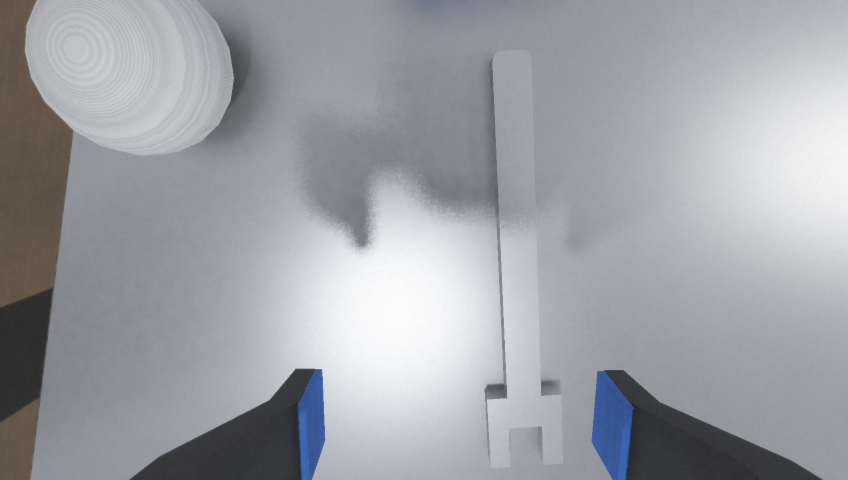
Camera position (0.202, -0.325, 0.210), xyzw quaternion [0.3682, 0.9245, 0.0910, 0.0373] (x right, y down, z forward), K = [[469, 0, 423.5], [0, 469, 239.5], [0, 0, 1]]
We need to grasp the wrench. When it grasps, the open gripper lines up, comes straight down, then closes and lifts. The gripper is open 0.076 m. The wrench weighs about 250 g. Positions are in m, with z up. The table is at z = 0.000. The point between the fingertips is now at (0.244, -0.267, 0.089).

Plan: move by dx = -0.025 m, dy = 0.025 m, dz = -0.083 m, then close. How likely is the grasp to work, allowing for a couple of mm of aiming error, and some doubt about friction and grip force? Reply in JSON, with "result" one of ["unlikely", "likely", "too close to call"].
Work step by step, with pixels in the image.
Open fingertips: (439, 308) and (605, 309)
Their height above the table: 0.006 m
Way in: clear.
The fingers overlap it by 0.003 m from their tips.
Width at the pads: 0.016 m
Once gripped, the pads press on it head-on.
Weight: about 250 g
Center of mass: (518, 292), 0.007 m horizontally from the middle of where it's gripped
The pads can hold that.
Answer: {"result": "likely"}

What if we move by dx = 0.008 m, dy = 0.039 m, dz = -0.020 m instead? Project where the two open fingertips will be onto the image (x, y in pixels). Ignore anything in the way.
(403, 464) and (628, 466)

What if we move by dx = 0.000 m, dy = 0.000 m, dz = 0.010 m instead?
(315, 426) and (607, 428)

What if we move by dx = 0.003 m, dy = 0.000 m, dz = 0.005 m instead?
(312, 422) and (592, 424)

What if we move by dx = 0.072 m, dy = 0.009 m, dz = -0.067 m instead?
(258, 437) and (428, 438)
